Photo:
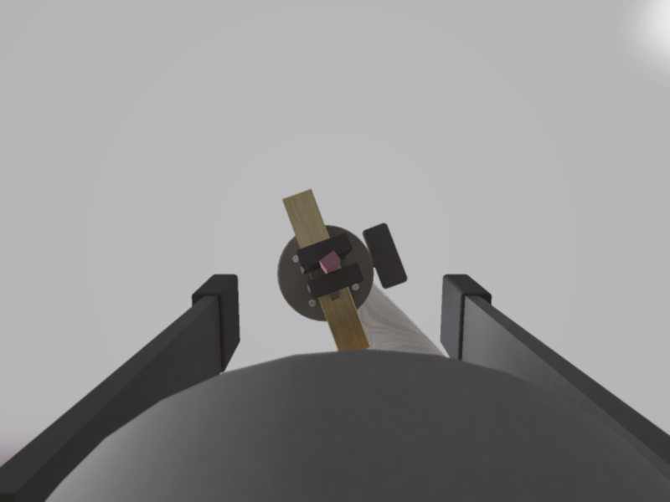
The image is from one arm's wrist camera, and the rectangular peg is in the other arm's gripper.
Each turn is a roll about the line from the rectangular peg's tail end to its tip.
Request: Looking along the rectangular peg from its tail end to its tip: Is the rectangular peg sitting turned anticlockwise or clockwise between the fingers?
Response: Clockwise
